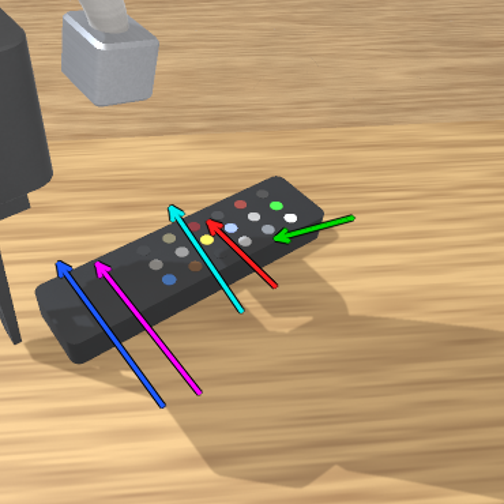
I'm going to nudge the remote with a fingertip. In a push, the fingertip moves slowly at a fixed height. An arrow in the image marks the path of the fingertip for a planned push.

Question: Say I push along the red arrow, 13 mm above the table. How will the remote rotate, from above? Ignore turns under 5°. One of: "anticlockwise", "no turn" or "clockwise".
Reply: anticlockwise
